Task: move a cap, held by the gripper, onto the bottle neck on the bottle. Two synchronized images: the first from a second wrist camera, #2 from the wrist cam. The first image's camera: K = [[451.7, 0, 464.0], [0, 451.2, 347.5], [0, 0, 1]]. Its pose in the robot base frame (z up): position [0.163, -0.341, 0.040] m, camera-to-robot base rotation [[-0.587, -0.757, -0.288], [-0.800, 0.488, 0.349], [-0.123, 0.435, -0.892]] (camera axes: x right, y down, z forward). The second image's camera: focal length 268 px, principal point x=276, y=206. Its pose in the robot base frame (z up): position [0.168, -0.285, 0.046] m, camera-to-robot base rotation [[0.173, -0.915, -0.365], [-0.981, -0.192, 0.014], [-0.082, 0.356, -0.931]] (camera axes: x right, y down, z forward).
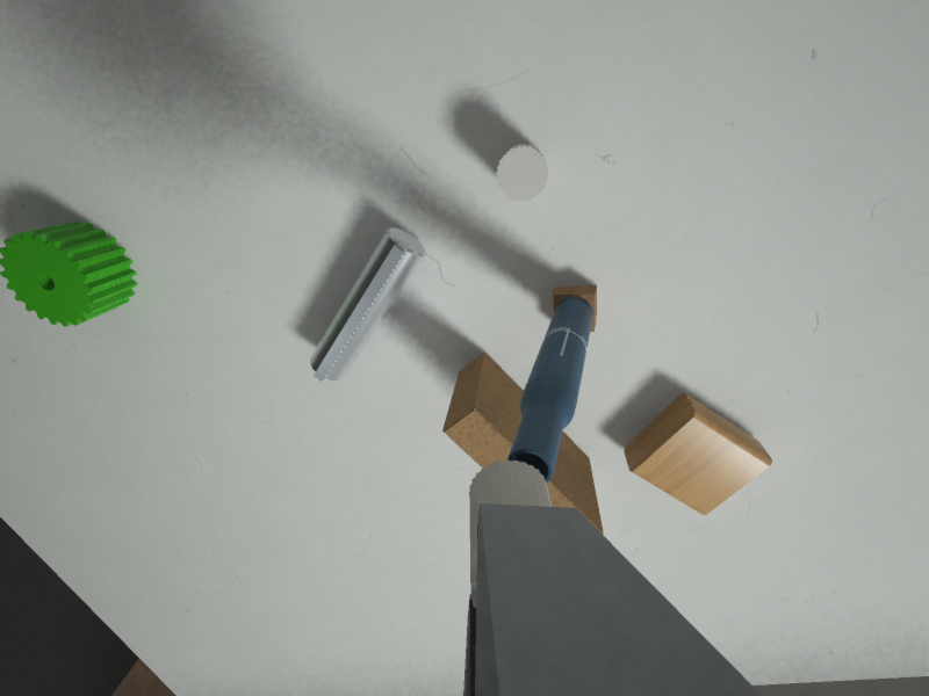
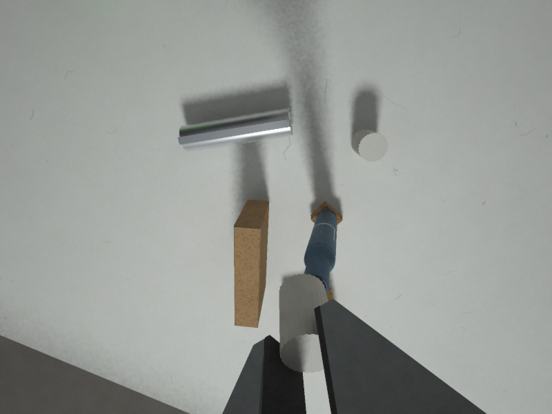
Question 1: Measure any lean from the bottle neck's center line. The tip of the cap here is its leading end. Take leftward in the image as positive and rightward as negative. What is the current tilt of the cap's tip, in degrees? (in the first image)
18°
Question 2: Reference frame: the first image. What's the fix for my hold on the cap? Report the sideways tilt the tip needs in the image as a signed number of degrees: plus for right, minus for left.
18°
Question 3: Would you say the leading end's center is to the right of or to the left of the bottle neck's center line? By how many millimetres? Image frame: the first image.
3.0 mm left
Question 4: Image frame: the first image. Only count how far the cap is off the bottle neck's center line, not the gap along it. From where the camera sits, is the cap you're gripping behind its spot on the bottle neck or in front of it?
Behind
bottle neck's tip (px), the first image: x=529, y=468
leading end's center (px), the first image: x=508, y=490
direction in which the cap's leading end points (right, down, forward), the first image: [0.00, -0.44, 0.90]
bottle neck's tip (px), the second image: x=314, y=287
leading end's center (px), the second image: x=302, y=291
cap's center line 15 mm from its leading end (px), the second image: x=306, y=326
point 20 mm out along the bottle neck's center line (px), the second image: x=308, y=320
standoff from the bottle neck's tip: 5.6 mm
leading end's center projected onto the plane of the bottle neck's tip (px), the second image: x=304, y=284
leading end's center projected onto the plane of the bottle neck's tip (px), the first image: x=513, y=473
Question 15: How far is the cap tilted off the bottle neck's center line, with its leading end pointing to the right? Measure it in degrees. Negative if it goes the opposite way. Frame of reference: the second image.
-15
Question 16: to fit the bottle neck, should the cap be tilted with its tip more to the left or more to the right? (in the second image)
right
